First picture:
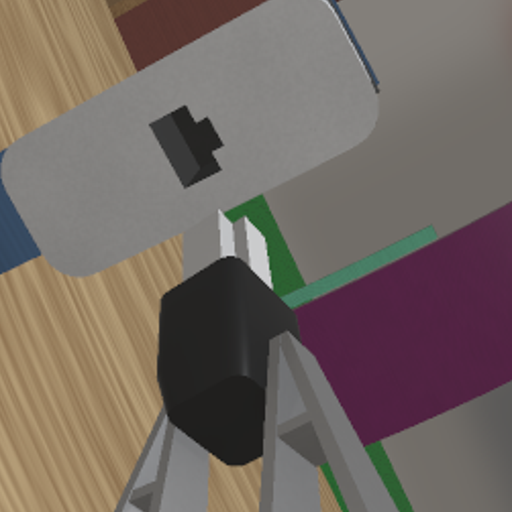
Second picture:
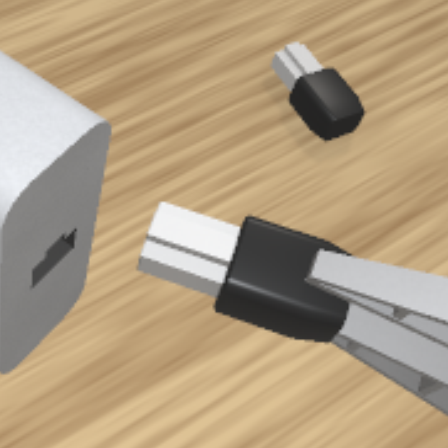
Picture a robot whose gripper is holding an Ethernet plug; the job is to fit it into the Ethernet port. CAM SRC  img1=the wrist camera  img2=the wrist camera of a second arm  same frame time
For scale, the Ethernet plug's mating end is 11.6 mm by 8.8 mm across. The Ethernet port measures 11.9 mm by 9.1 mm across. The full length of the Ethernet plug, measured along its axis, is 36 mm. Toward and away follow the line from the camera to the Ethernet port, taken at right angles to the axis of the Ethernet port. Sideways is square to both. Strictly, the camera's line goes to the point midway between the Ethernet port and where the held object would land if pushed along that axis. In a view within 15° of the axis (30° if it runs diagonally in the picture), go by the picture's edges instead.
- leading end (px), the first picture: (224, 245)
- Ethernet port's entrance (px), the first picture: (185, 147)
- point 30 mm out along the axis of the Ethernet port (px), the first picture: (139, 195)
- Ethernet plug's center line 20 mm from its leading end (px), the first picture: (231, 334)
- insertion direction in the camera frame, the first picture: [0.16, -0.10, 0.98]
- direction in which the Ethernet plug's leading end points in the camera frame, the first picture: [-0.02, -0.38, 0.93]
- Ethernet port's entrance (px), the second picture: (53, 258)
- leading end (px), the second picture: (148, 235)
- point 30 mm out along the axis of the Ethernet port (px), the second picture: (192, 362)
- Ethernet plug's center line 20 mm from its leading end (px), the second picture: (256, 272)
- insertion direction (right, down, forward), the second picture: [-0.76, -0.56, 0.34]
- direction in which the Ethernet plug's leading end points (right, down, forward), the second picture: [-0.93, -0.32, 0.18]
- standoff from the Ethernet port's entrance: 9.8 mm
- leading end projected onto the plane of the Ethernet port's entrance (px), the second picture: (106, 205)
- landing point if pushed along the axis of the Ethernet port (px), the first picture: (233, 226)

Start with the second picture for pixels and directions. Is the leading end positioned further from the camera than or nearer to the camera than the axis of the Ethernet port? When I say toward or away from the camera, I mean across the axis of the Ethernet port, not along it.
further

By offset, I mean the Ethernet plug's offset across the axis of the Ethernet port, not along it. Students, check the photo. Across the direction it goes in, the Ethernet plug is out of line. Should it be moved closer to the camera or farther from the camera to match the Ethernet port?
Closer

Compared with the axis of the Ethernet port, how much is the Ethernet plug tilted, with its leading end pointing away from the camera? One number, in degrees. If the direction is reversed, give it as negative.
-9

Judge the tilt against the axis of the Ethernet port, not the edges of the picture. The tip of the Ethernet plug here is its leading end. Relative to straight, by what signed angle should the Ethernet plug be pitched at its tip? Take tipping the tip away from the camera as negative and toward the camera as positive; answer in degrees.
-9°

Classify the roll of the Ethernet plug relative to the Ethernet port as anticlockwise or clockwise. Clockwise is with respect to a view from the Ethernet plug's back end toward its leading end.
anticlockwise
